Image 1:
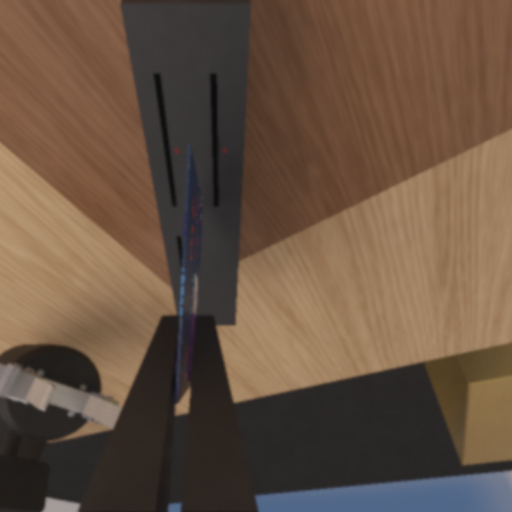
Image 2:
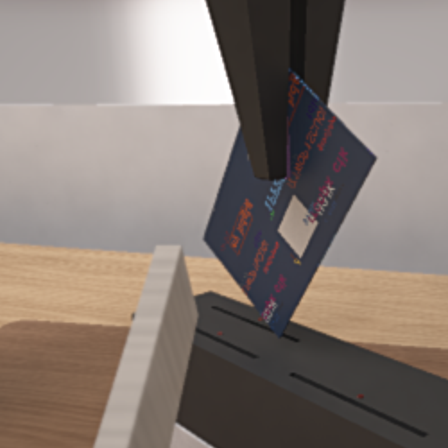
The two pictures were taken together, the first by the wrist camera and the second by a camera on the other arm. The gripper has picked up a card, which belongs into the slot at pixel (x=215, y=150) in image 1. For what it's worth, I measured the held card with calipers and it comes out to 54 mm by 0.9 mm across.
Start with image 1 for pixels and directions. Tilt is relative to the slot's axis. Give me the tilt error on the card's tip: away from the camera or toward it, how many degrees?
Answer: Toward the camera, 35°
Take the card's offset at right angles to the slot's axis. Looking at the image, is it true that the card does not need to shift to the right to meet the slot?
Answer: No
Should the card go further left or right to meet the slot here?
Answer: right
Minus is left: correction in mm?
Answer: 6.9 mm
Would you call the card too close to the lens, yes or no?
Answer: No
